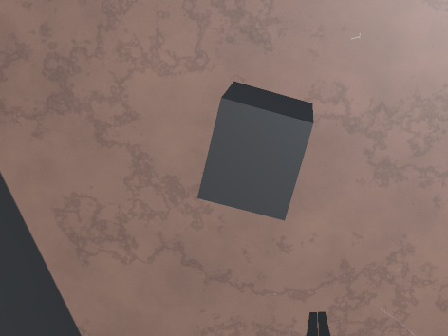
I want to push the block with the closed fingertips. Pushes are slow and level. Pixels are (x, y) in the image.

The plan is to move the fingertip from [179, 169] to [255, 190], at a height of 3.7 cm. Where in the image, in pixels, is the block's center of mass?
[258, 148]

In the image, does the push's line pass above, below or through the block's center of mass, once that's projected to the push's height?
Below it

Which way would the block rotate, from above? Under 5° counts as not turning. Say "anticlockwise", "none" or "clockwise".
anticlockwise
